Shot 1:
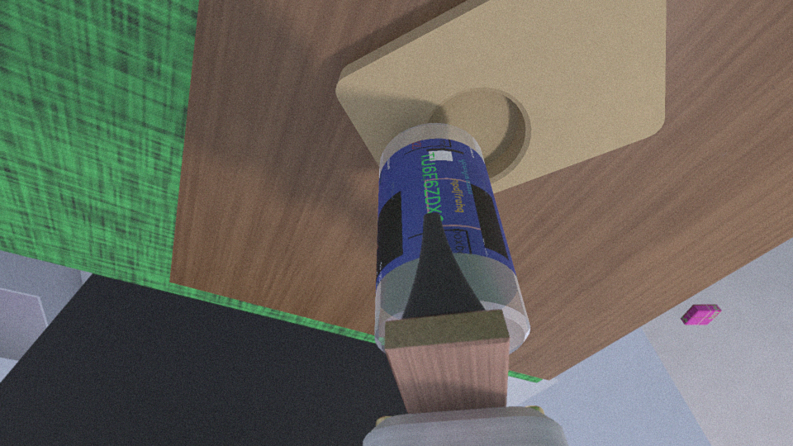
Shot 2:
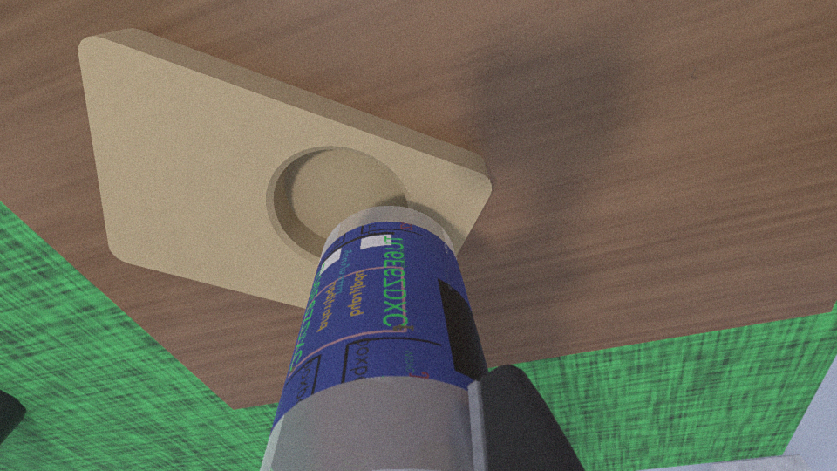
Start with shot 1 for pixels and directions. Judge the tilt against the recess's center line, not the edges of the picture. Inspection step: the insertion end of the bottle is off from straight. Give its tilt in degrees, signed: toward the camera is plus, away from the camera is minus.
7°
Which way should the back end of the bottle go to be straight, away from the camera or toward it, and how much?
Toward the camera, 7 degrees.
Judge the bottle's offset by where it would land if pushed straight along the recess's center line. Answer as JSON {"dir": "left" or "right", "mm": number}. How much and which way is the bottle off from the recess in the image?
{"dir": "left", "mm": 21.5}
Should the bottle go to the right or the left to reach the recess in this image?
The right
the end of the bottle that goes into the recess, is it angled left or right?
right
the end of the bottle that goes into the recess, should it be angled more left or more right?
left
